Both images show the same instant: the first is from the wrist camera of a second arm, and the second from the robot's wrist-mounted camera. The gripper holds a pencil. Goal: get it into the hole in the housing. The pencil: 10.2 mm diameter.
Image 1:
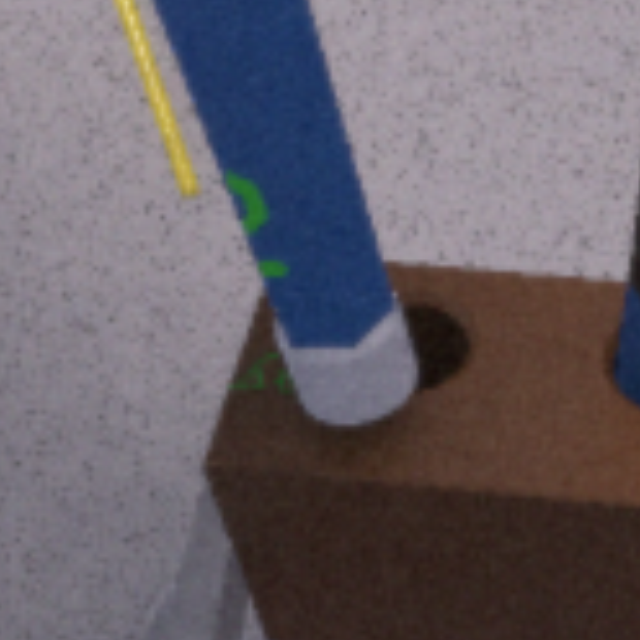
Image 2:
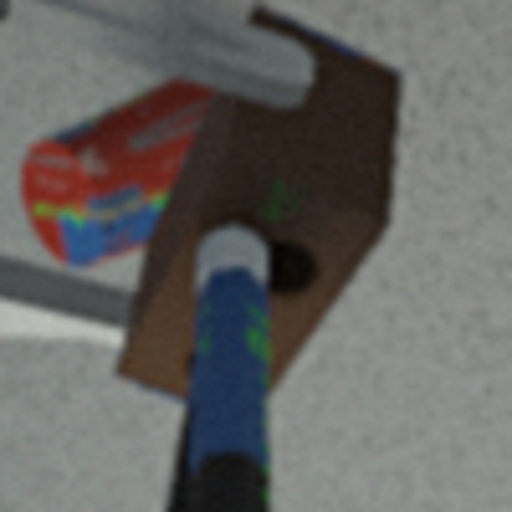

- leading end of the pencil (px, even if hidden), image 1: (361, 387)
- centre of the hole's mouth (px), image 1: (410, 340)
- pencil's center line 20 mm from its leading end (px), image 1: (298, 203)
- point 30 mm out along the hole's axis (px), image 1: (385, 68)
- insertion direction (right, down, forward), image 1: [-0.01, 0.63, 0.78]
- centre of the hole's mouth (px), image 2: (280, 273)
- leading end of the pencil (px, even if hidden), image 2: (232, 254)
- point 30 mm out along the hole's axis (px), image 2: (258, 422)
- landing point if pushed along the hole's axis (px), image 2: (235, 238)
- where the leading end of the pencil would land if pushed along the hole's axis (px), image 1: (364, 411)

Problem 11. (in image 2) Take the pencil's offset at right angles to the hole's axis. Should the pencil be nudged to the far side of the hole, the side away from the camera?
Yes

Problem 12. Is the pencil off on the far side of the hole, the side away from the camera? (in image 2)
No

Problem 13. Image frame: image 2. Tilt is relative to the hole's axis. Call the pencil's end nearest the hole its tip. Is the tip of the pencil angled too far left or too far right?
Too far left

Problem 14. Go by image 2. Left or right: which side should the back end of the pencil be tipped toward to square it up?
Left

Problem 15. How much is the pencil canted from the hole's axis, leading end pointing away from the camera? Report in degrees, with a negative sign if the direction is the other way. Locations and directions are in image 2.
7

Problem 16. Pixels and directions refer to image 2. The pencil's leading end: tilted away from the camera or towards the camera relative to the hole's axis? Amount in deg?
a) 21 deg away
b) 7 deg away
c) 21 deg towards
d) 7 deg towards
b

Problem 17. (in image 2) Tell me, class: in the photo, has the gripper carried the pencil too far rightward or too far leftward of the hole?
It has carried it too far leftward.

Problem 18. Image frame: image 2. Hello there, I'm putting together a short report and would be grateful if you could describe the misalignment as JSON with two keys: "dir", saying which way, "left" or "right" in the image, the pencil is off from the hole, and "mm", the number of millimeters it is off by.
{"dir": "left", "mm": 7.7}

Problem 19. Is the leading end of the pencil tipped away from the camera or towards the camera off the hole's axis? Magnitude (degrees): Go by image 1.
6 deg towards

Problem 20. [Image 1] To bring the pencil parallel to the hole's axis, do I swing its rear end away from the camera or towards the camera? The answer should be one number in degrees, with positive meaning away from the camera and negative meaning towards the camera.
-6

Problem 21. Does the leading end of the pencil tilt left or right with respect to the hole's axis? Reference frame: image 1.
right
